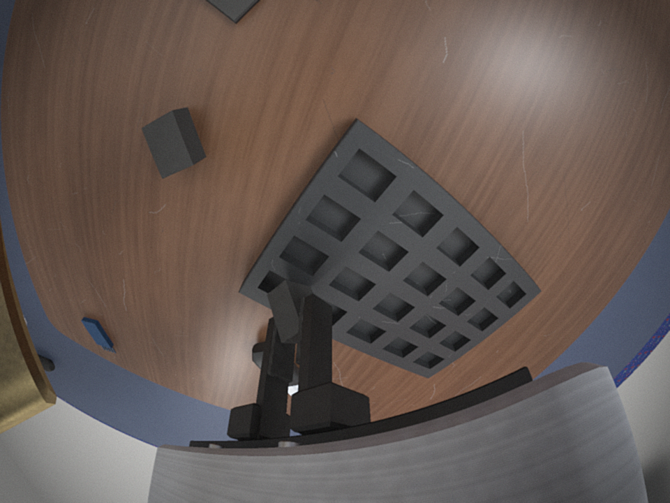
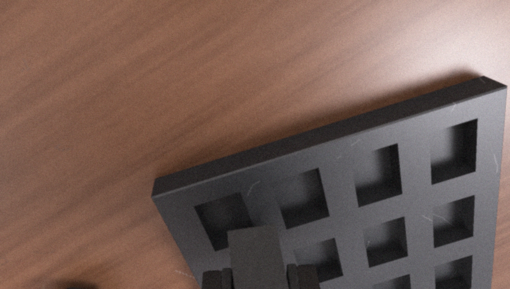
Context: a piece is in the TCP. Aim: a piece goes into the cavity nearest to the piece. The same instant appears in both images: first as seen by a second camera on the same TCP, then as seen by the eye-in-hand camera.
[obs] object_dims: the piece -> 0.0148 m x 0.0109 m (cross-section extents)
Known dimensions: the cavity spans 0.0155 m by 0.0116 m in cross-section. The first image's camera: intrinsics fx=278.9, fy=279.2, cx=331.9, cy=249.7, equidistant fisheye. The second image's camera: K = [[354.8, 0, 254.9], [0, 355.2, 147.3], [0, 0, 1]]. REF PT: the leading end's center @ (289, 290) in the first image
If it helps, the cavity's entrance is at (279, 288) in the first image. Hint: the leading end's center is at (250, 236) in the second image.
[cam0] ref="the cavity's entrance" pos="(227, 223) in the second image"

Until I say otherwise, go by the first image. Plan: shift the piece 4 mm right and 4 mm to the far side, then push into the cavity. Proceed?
Not yet. That move goes the wrong way. Swing the piece's back end 27.6 deg left and 16.3 deg to the near side, pivoting on its leading end. Turn it 13.4 deg counterclockwise, as seen from its back end. Move the piece 4 mm left and 4 mm to the far side. Then guide it straight in.
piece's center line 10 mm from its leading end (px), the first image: (296, 312)
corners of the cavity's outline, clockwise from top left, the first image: (269, 269), (302, 288), (288, 304), (257, 287)
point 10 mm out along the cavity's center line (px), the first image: (275, 304)
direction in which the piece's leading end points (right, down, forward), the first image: [-0.36, -0.77, 0.53]
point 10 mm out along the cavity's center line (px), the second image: (229, 252)
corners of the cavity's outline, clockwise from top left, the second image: (193, 206), (240, 191), (258, 238), (215, 251)
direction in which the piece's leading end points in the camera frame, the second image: [-0.17, -0.86, 0.49]
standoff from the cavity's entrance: 4 mm
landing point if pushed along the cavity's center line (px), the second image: (248, 225)
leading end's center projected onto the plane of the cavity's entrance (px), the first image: (290, 283)
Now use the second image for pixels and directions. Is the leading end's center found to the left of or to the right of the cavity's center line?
right
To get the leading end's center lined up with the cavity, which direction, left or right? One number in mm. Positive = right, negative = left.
-5
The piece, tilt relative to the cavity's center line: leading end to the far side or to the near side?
near side
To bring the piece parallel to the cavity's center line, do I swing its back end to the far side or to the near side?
near side
